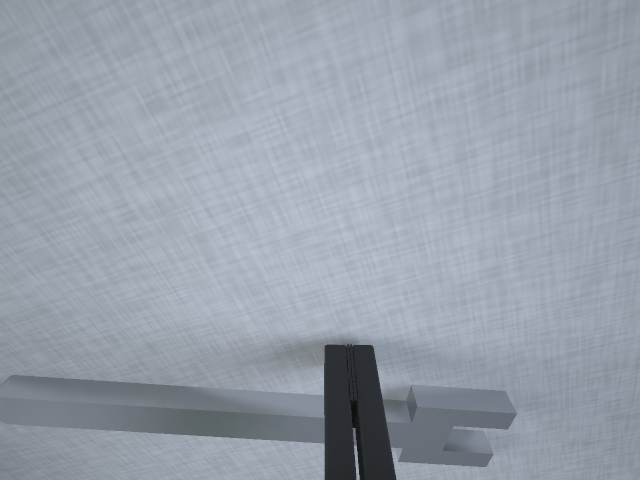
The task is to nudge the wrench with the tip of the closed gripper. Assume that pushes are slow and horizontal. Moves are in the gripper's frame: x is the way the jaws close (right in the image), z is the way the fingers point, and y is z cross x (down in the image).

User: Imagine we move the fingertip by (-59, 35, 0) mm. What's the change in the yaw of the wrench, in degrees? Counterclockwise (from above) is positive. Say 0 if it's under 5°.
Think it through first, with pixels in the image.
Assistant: The push goes from (348, 357) to (201, 415).
In the image, it goes mostly left.
The center of mass is at (277, 416).
The push's line passes above the center of mass.
Pushing left, above the center of mass, turns it counterclockwise.
Answer: 10
